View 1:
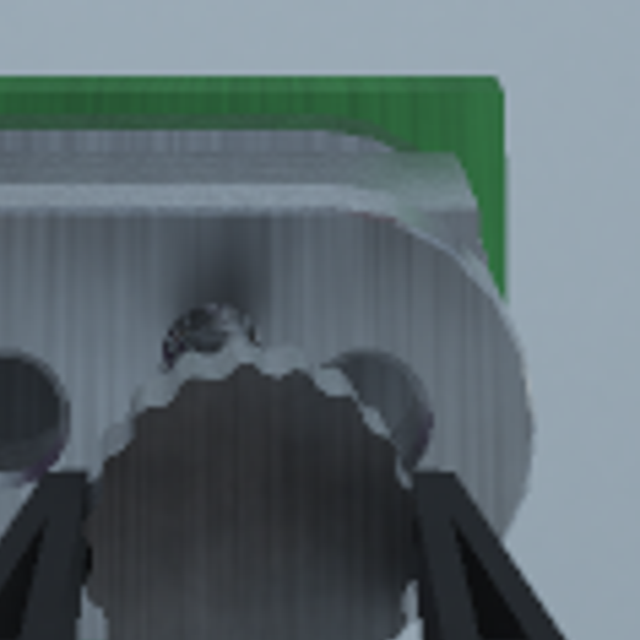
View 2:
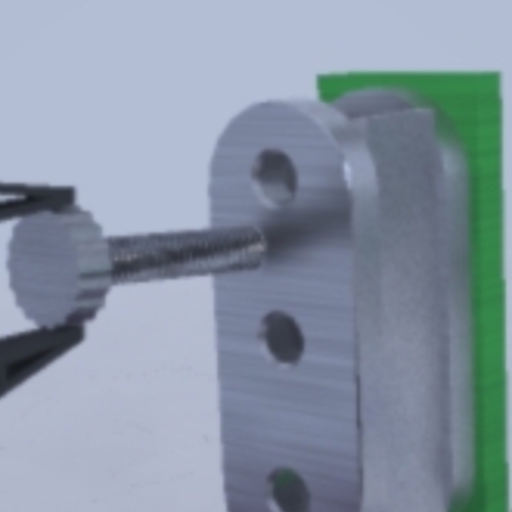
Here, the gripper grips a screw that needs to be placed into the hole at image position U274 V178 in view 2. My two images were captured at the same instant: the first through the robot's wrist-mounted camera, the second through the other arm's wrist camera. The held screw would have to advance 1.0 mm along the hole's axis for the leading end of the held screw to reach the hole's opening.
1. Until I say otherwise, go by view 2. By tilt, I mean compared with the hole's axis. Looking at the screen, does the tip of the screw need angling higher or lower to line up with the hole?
Higher

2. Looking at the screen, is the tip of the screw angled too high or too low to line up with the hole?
Too low
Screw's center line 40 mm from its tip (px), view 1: [247, 520]
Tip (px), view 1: [211, 356]
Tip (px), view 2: [251, 247]

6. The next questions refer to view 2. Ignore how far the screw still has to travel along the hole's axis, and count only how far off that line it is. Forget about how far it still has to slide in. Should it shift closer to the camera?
Yes

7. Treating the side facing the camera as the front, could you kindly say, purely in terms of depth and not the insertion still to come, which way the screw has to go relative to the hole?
Toward the front
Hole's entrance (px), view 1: [366, 419]
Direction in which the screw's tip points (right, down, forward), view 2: [0.73, -0.09, 0.68]
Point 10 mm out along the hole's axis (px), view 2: [234, 185]
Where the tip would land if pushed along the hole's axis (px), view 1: [211, 352]

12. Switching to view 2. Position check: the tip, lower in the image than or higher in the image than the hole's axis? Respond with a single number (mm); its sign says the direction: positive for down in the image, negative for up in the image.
10.8

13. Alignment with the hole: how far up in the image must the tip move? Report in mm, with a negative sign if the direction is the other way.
10.8
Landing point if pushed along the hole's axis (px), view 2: [255, 246]
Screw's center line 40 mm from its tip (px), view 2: [66, 265]

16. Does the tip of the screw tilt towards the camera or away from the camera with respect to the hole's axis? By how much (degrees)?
Towards, 4°

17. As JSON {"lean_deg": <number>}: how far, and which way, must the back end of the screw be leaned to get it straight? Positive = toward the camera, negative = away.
{"lean_deg": 4}
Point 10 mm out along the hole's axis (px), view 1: [373, 468]

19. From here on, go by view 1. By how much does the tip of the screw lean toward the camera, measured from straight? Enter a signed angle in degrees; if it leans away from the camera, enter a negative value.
-5°

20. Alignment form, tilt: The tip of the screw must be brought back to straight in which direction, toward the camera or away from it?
The tip must be brought back 5° toward the camera.
